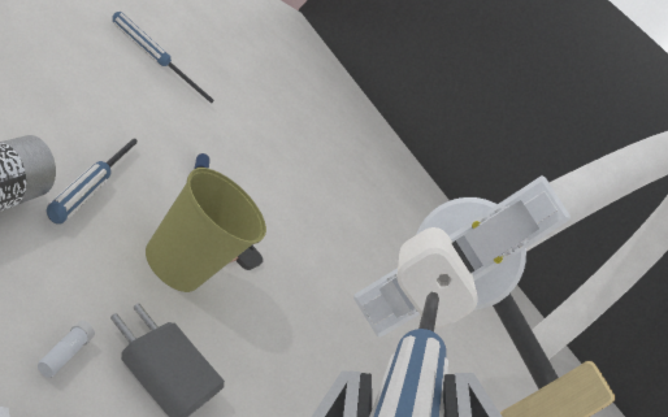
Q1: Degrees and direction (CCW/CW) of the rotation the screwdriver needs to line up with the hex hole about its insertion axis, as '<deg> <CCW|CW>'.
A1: 15 CCW

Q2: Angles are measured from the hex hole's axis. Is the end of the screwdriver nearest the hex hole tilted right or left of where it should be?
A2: right

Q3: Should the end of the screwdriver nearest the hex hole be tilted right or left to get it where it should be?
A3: left

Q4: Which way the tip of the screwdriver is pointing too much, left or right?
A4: It points too much to the right.

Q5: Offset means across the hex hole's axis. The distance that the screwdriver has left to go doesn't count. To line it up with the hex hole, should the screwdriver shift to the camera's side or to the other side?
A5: the camera's side

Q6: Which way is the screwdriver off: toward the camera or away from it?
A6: Away from the camera, 1.7 mm.

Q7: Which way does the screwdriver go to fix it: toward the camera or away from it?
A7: Toward the camera, 1.7 mm.

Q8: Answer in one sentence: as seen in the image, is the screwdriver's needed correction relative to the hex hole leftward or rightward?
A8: Its needed correction is rightward.

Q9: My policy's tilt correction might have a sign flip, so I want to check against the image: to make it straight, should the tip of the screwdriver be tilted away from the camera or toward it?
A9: The tip should be tilted toward the camera.
